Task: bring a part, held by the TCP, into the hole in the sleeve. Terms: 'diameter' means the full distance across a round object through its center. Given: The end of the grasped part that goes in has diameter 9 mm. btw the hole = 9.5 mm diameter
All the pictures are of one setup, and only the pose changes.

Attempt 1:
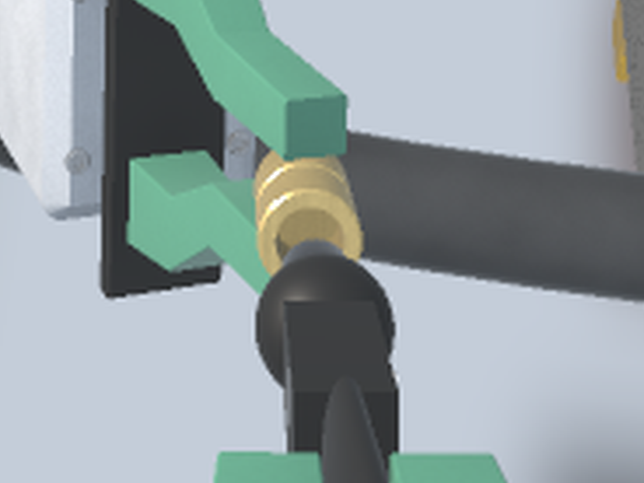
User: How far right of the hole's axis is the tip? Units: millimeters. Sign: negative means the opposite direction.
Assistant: 0

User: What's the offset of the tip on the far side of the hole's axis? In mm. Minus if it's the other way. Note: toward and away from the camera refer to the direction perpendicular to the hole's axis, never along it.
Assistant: 0
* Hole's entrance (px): (310, 242)
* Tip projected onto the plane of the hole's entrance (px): (310, 242)

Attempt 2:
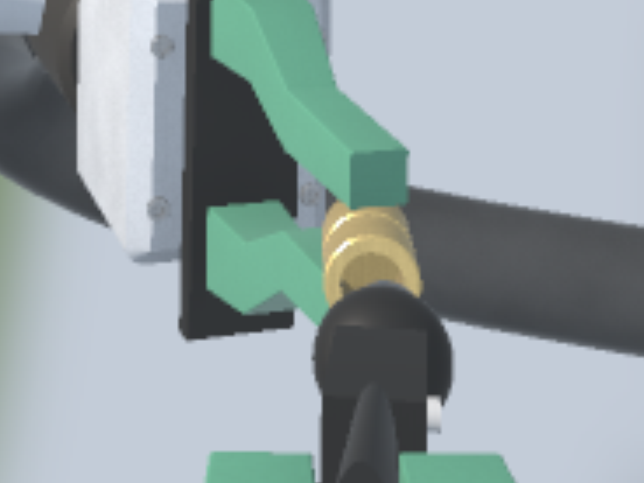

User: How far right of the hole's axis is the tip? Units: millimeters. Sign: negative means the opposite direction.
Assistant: 1

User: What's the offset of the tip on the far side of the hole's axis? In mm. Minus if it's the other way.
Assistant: -5
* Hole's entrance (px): (372, 285)
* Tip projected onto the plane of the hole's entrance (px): (376, 247)
